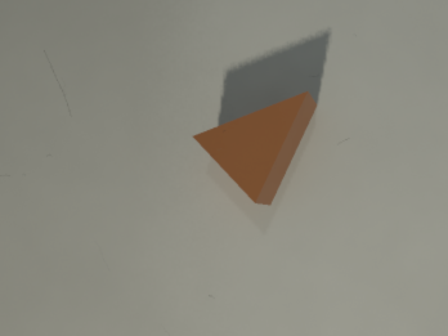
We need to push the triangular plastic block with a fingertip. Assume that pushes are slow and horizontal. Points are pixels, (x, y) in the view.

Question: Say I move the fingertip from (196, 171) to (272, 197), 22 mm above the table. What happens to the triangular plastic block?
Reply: It slides, and turns counterclockwise by about 25° (seen from above).
